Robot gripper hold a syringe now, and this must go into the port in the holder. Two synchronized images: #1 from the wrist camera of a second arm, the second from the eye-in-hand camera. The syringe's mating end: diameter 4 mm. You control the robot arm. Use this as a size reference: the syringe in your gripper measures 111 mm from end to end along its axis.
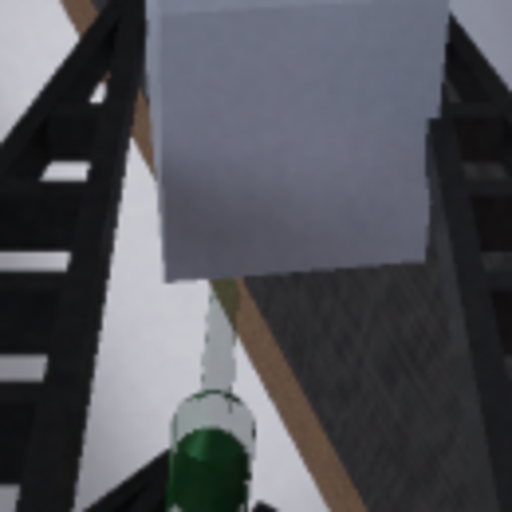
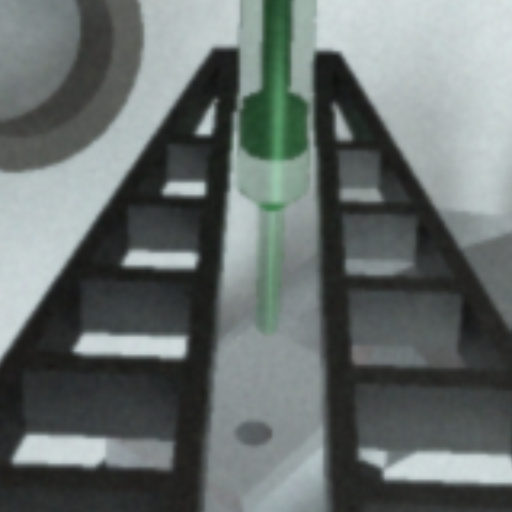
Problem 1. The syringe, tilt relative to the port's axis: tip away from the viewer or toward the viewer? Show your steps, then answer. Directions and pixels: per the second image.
If it were straight, the syringe would be seen about 56° from end-on
It's seen about 54° from end-on
Its tail end leans 56 - 54 = 2° toward the viewer, so its tip points away from the viewer
Answer: Away
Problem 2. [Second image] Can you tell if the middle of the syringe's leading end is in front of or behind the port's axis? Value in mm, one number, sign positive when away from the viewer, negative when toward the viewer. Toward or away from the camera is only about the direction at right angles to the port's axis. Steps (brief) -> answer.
The second image: tip at (267, 327), port at (253, 432)
The first image: tip at (224, 287), port at (235, 193)
Let g be the gap along the axis, d the offset away from the second image's camera, and s the offset to the right in the second image
s ≈ 2.0 mm
In the second image it looks 13.6 mm out along the axis: 0.79 g + 0.62 d = 13.6
In the first image it looks 10.1 mm out along the axis: 0.71 g - 0.6 d - 0.37 s = 10.1
Solving: g = 16.3 mm, d = 1.2 mm
Answer: 1.2
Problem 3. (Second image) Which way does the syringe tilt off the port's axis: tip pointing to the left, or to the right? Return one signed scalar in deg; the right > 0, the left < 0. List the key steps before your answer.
Tip at (267, 327)
30 mm back along its center line: (273, 137)
If it were straight, that would be at (266, 132)
The difference has a component of 7.1 px to the right
At about 7.35 px/mm, that's 7.1 / 7.35 = 1.0 mm
Its tail end leans asin(1.0 / 30) = 2° that way, so its tip points to the left
Answer: -2
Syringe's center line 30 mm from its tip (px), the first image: (210, 465)
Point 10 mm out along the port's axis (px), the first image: (234, 261)
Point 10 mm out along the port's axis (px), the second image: (253, 372)
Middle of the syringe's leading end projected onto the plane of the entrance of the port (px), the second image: (267, 427)
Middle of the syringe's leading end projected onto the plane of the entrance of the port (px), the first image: (225, 179)
